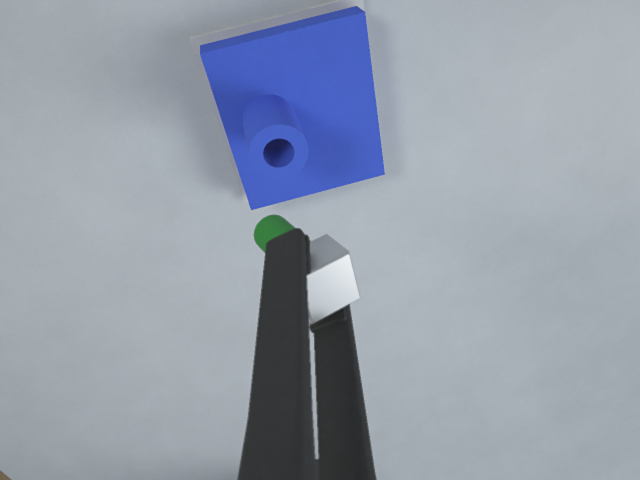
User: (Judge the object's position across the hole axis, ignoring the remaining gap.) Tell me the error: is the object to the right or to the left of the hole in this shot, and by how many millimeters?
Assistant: To the left, 9.5 millimeters

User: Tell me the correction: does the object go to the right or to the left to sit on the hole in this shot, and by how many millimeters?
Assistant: To the right, 9.5 millimeters

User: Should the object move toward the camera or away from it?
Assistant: toward

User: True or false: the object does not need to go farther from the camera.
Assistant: True

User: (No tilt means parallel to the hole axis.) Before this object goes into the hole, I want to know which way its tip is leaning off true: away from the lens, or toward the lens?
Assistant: Away from the lens

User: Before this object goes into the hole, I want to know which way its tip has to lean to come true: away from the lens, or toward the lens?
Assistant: Toward the lens

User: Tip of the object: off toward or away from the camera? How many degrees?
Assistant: Away, 7°

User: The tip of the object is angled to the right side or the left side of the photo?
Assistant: It is angled to the left side.

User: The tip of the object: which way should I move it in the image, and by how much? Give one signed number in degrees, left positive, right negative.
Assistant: -18°

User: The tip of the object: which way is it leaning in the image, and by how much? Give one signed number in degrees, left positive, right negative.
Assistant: 18°
